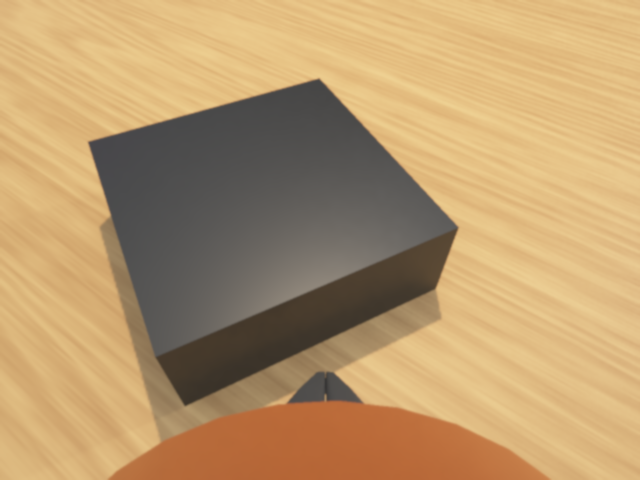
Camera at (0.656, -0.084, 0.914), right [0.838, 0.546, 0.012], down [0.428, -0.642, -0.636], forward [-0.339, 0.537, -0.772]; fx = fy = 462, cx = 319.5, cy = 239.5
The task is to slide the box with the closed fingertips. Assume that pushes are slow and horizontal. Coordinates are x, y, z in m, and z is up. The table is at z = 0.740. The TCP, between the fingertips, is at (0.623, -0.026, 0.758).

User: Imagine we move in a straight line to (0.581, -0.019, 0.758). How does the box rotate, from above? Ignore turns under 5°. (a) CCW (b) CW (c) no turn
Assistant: b

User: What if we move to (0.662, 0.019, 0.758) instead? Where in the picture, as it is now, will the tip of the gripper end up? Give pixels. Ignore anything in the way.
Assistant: (477, 335)

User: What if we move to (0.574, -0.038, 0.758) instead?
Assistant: (200, 332)
